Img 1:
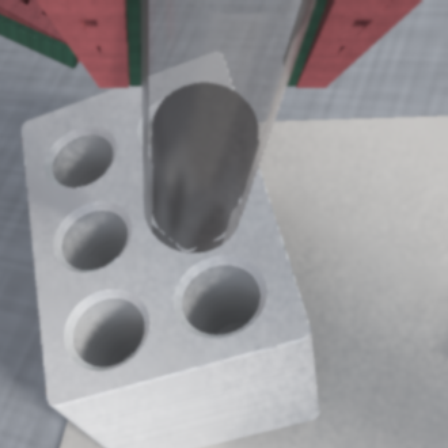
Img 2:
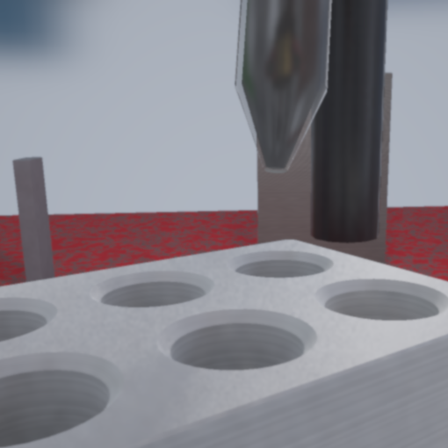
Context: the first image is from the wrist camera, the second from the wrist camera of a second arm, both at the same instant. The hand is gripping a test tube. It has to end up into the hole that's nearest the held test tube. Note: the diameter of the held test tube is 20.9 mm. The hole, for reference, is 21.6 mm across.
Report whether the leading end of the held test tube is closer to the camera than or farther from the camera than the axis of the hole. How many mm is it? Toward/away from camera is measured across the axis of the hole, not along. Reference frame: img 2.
4.5 mm closer
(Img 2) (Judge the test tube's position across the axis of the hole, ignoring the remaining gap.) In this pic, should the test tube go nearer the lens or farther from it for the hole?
Farther
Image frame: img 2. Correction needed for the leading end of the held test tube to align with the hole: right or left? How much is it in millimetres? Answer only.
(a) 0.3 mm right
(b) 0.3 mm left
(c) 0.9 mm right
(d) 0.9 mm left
c
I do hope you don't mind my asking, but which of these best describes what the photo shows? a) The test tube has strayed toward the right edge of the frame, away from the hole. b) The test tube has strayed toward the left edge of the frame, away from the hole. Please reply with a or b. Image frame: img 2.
b
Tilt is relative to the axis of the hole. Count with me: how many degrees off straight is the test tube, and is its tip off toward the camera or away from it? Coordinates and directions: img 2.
20 degrees, toward the camera.
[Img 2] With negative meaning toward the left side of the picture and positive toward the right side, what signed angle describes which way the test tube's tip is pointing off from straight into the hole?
-4°
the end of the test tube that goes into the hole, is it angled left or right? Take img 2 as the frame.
left
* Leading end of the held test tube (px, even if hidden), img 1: [187, 242]
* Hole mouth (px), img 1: [219, 295]
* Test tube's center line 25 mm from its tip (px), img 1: [195, 192]
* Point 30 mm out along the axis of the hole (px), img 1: [195, 231]
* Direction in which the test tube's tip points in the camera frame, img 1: [0.00, 0.20, 0.98]
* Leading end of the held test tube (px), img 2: [275, 170]
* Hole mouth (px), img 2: [279, 262]
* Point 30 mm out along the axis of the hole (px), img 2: [279, 135]
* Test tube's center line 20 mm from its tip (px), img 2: [280, 83]
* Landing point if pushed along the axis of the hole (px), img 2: [276, 267]
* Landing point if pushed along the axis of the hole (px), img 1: [205, 288]
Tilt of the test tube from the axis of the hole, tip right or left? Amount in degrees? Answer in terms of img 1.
12 deg left
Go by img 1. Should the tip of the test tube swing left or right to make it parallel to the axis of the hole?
Right
